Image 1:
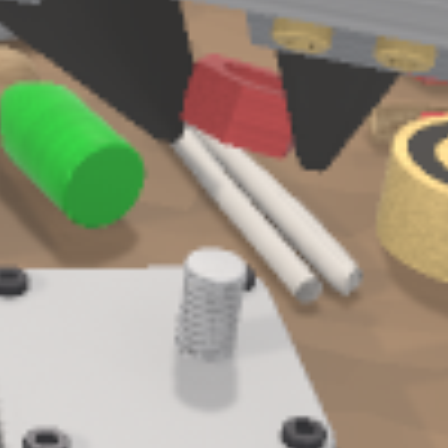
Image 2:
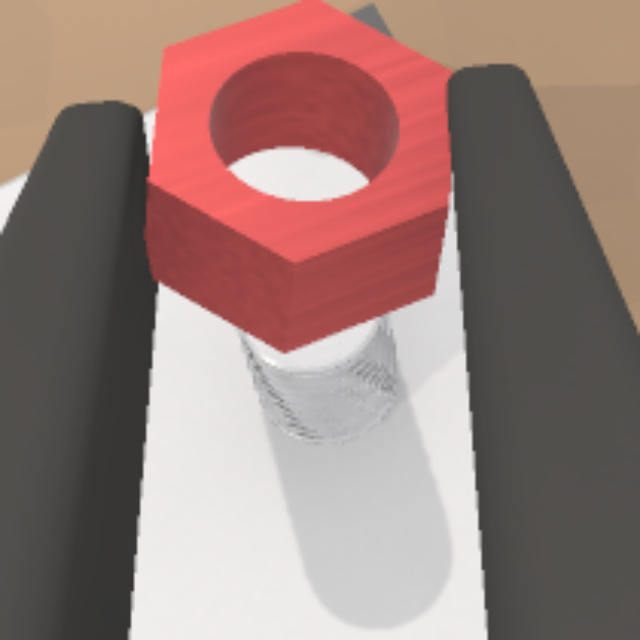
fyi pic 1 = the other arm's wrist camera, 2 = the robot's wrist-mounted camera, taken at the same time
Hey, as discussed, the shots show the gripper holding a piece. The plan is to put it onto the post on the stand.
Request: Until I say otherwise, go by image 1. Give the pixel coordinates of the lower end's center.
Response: [237, 134]
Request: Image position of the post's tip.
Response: [216, 263]
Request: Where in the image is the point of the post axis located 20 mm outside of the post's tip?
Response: [232, 146]
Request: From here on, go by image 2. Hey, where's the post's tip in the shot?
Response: [309, 299]
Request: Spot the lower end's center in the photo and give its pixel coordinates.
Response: [293, 219]
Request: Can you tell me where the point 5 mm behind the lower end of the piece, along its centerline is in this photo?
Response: [300, 164]
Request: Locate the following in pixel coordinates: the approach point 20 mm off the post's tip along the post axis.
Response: [280, 179]
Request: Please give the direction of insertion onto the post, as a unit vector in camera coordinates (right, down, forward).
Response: [0.00, 0.49, 0.87]
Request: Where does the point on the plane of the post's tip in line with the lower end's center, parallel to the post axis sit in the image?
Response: [327, 362]
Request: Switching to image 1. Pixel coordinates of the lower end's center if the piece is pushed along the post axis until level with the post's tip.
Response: [216, 278]
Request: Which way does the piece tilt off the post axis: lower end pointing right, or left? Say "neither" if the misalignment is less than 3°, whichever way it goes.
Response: Left
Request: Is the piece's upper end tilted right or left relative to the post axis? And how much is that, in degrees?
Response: Right, 11°
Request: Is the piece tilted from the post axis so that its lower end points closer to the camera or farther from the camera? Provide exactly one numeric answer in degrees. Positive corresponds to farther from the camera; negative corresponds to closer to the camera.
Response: -14
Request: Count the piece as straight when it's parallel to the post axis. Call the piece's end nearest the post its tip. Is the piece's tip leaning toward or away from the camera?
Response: It's leaning toward the camera.
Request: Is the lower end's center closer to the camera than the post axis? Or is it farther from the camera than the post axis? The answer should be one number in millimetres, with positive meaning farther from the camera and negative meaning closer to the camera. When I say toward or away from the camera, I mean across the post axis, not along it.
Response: -4
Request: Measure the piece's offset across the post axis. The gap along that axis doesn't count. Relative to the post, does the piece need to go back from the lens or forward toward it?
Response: Back from the lens, 4 mm.
